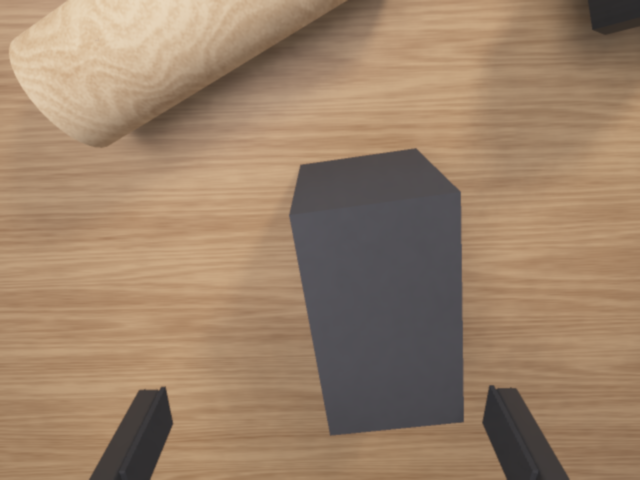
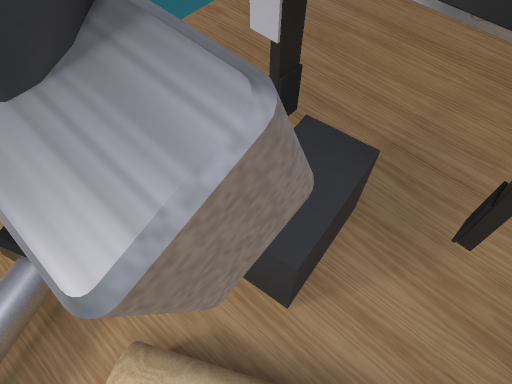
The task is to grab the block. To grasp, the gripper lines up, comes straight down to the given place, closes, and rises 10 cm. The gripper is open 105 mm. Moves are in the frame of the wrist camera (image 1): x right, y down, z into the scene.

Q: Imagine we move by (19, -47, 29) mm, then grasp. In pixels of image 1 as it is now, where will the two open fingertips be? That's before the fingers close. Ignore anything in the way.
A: (242, 259) and (503, 257)

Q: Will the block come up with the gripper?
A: Yes
